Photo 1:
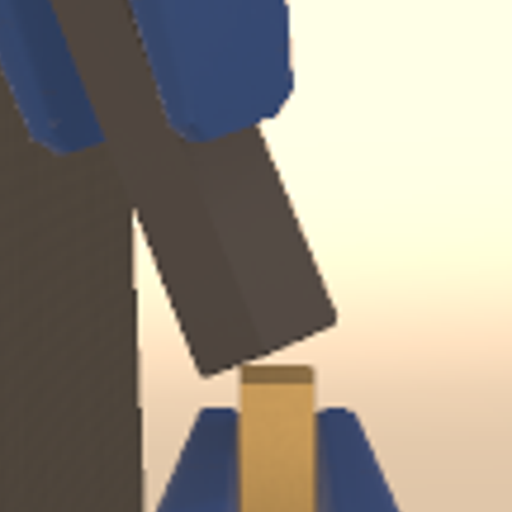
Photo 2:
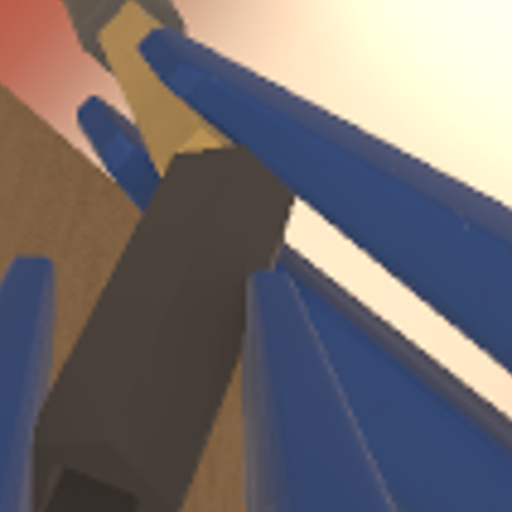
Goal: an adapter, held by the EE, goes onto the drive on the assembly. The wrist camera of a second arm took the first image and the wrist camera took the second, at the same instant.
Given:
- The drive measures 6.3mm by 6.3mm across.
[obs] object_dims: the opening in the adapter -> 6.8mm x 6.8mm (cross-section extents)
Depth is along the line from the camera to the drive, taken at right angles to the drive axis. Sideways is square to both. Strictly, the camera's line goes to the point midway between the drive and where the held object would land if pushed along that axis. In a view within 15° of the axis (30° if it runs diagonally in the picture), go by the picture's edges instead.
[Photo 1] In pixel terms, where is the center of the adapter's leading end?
(271, 349)
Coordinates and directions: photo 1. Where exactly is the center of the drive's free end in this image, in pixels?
(277, 374)
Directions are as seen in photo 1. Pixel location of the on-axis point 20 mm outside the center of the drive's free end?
(275, 139)
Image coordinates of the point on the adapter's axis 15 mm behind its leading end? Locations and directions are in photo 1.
(203, 180)
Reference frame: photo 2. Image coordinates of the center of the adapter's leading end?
(226, 204)
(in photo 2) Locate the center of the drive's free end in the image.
(202, 171)
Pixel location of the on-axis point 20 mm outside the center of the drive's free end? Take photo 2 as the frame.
(241, 246)
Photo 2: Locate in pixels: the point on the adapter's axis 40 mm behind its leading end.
(115, 452)
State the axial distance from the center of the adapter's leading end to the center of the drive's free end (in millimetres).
2.9 mm
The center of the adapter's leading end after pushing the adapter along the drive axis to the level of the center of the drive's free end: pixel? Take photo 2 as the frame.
(221, 193)
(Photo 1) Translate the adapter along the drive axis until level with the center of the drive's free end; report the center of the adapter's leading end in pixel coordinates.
(271, 383)
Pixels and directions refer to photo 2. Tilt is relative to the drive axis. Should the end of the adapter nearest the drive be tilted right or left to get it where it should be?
left
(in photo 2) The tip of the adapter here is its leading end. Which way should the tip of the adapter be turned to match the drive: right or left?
Left
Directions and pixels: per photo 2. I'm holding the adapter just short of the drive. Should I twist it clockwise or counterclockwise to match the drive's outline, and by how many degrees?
Clockwise, 29 degrees.
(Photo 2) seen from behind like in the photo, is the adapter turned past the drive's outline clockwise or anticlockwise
anticlockwise
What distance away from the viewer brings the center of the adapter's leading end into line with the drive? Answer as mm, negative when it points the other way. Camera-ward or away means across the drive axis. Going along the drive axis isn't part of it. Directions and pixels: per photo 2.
-2.9
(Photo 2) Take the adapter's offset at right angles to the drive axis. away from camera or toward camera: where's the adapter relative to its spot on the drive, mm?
away from camera, 2.9 mm
